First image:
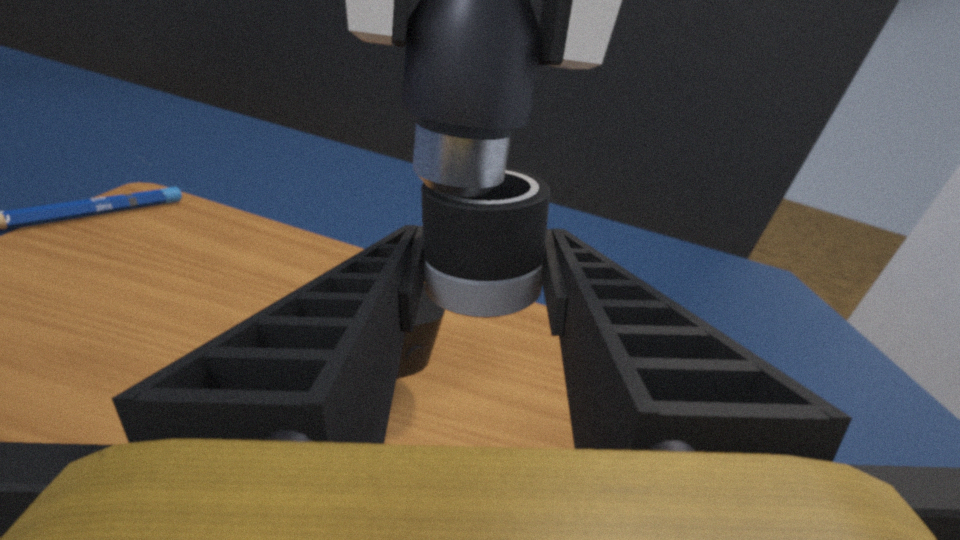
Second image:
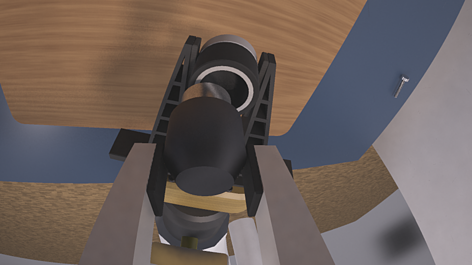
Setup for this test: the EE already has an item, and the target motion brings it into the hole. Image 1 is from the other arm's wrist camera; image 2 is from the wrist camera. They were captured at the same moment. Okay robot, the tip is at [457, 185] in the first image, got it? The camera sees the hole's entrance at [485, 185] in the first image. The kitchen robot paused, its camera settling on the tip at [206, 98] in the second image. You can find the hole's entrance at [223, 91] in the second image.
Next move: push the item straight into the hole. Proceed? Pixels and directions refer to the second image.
Not yet. Swing the item's rear end 7° left, pivoting on its tip. Shift the item 5.7 mm right and 3.5 mm closer to the camera. Then push it straight in.
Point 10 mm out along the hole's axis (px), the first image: [486, 135]
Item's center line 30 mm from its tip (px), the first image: [477, 17]
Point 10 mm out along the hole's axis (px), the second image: [221, 109]
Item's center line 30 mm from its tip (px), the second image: [204, 166]
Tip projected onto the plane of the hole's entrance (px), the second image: [206, 96]
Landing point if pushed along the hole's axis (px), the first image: [457, 190]
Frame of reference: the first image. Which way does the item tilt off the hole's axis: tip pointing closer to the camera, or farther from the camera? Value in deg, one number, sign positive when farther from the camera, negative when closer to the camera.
-1
